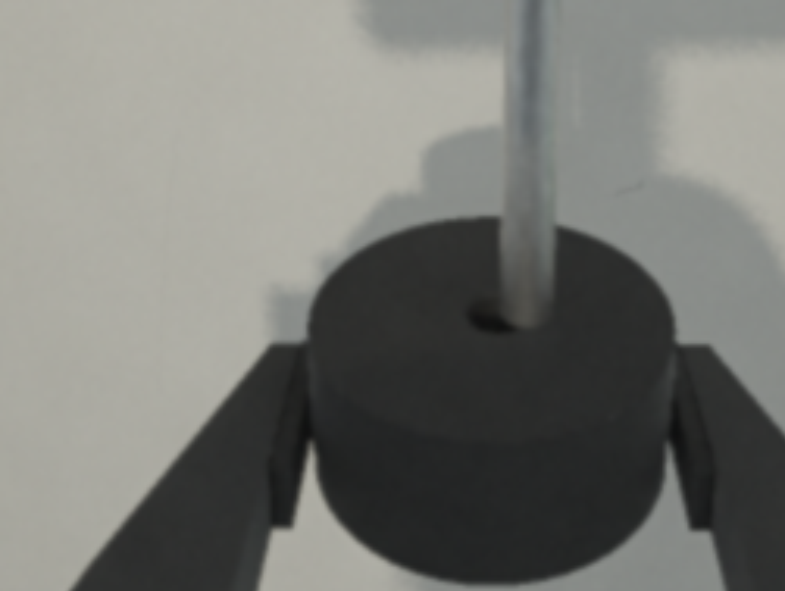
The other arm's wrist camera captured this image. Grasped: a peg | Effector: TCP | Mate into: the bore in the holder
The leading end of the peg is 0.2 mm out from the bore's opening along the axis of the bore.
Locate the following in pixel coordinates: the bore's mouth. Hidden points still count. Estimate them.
x=497, y=312

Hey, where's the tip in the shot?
x=526, y=311

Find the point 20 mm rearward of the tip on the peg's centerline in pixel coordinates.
x=530, y=128

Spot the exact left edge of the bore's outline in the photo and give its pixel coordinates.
x=466, y=311

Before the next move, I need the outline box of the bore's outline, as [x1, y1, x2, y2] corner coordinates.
[466, 294, 527, 331]

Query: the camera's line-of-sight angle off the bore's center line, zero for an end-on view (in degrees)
54°

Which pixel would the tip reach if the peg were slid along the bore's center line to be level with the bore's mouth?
x=526, y=312

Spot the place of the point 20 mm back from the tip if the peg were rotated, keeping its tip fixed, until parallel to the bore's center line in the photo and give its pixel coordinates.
x=530, y=129

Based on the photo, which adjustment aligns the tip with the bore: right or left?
left

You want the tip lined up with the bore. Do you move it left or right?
left

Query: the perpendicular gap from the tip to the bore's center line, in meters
0.0029 m
